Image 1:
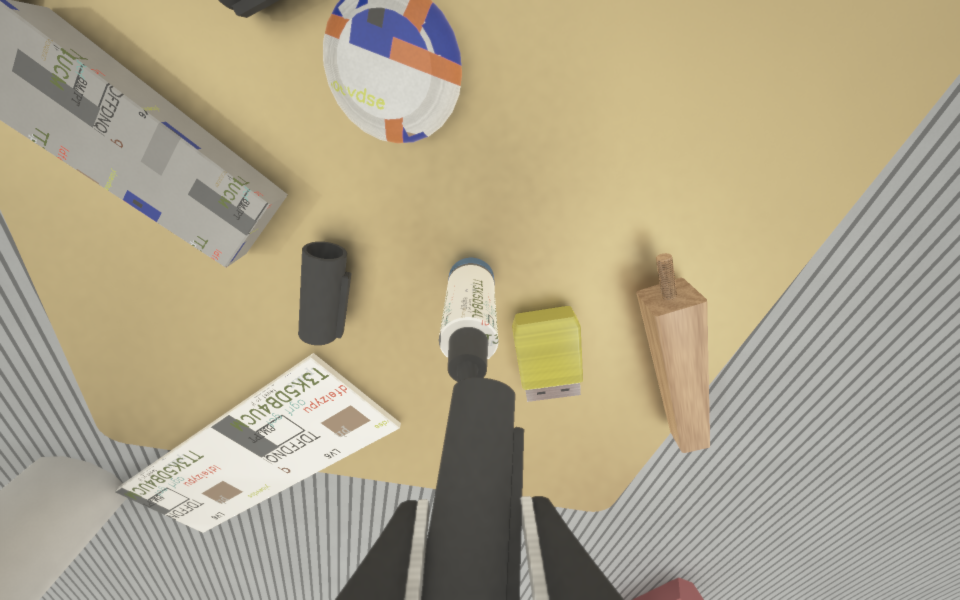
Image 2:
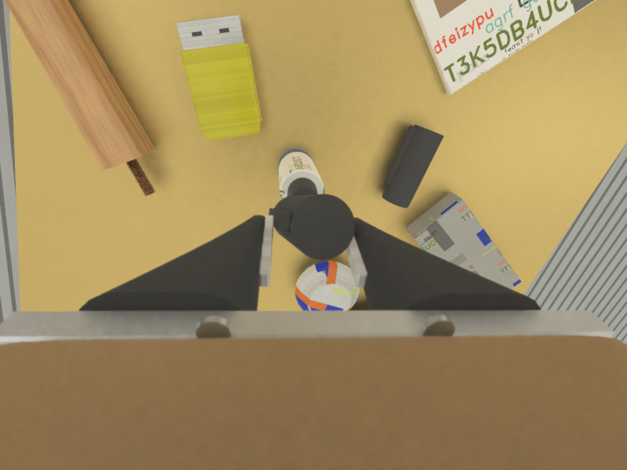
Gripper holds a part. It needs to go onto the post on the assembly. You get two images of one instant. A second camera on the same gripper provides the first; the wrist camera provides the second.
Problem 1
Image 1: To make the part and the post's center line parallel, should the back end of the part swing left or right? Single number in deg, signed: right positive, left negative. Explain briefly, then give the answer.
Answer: Leading end at (484, 391)
30 mm back along its center line: (469, 524)
If it were straight, that would be at (485, 508)
The difference has a component of 15.6 px left
At about 4.94 px/mm, that's 15.6 / 4.94 = 3.2 mm
Its back end leans asin(3.2 / 30) = 6° that way, so its leading end points right
=> +6

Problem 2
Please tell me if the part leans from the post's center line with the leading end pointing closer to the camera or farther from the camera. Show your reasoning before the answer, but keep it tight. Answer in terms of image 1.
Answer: If it were straight, the part would be seen about 46° from end-on
It's seen about 65° from end-on
Its back end leans 65 - 46 = 19° farther from the camera, so its leading end points closer to the camera
=> Closer

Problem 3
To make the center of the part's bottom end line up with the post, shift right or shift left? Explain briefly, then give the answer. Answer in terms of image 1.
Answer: Leading end at (484, 391), post at (466, 390)
Gap along the axis ≈ 2.9 mm
Pushed straight on, it lands at (484, 383)
Its miss has a component of 17.5 px right
Scale that way ≈ 3.6 px/mm
Offset = 17.5 / 3.6 = 4.9 mm
=> Left

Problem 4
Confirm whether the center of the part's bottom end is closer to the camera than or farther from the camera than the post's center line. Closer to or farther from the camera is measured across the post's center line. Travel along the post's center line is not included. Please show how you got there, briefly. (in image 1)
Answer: Image 1: leading end at (484, 391), post at (466, 390)
Image 2: leading end at (294, 217), post at (306, 209)
Let g be the gap along the axis, d the offset away from image 1's camera, and s the offset to the right in image 1
s ≈ 4.9 mm
In image 1 it looks 0.2 mm out along the axis: 0.72 g + 0.7 d - 0.02 s = 0.2
In image 2 it looks 2.1 mm out along the axis: 0.36 g - 0.89 d - 0.27 s = 2.1
Solving: g = 3.0 mm, d = -2.6 mm
=> Closer
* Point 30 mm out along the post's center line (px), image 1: (461, 500)
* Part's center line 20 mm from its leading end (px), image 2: (304, 221)
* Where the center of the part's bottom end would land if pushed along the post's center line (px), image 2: (293, 214)

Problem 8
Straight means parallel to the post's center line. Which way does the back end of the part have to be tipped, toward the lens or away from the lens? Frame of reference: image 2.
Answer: Away from the lens
